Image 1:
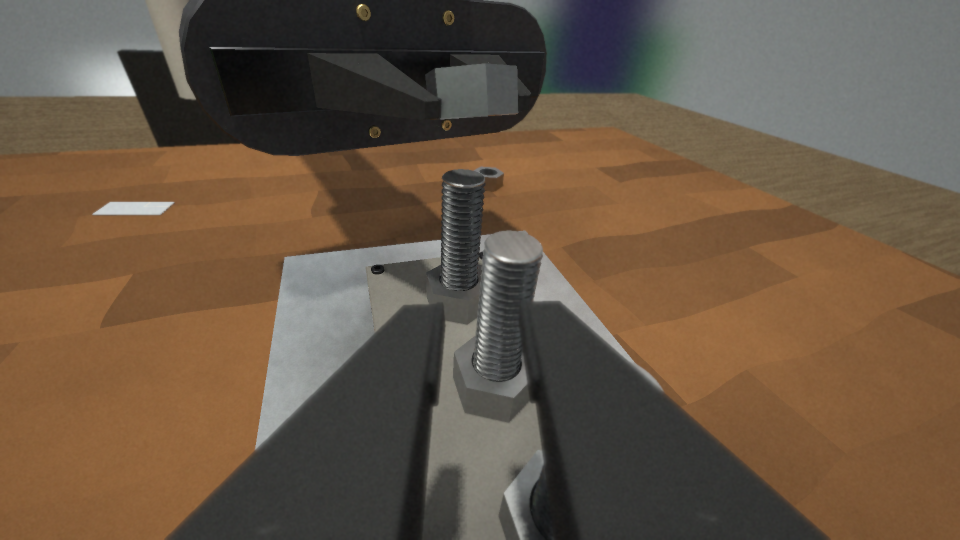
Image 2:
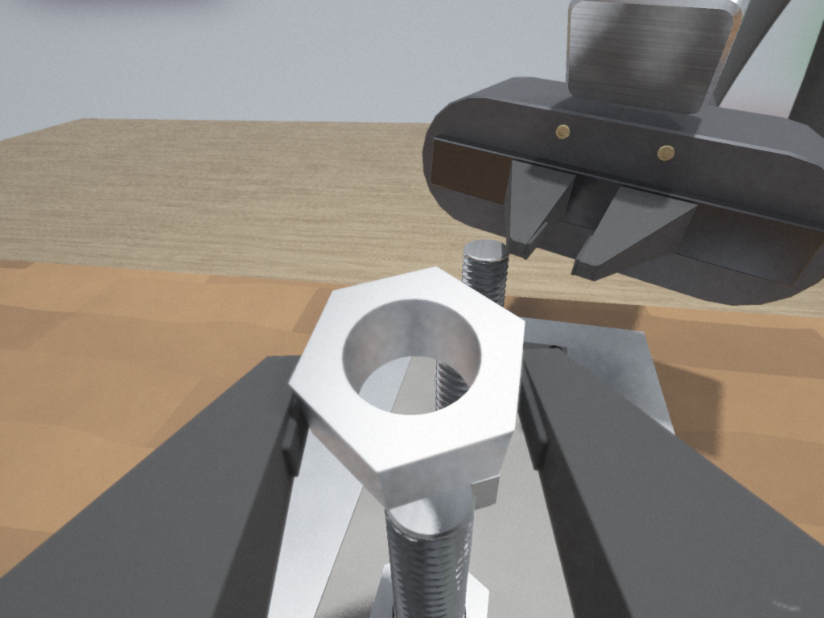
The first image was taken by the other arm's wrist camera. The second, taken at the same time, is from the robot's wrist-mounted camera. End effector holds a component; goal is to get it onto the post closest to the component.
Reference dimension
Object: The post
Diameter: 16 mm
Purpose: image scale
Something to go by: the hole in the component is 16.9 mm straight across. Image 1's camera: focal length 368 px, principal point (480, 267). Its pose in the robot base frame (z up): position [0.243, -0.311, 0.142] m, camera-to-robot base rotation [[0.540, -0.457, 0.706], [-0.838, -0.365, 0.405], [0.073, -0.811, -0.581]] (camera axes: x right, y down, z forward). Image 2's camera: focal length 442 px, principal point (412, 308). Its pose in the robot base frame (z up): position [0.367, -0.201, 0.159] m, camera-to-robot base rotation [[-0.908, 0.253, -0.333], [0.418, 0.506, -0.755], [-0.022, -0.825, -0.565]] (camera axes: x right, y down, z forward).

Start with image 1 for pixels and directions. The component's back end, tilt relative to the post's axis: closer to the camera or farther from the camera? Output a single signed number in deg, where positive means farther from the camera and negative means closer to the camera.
13

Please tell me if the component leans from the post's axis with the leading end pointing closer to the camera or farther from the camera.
Closer

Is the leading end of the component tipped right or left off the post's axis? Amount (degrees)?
Right, 8°

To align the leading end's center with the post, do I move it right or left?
Left

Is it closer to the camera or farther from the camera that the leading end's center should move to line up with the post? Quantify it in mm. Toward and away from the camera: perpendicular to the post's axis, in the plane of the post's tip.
Closer, 0.6 mm
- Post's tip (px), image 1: (463, 176)
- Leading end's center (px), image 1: (473, 117)
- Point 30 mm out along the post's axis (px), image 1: (468, 84)
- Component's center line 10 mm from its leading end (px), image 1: (470, 83)
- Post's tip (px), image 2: (429, 492)
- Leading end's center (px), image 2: (414, 405)
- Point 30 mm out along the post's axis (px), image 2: (429, 356)
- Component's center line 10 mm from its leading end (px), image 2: (412, 367)
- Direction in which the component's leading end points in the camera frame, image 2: [0.03, 0.64, 0.76]
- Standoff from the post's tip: 20.3 mm
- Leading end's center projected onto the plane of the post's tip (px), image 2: (417, 489)
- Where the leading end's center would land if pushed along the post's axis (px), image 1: (469, 176)
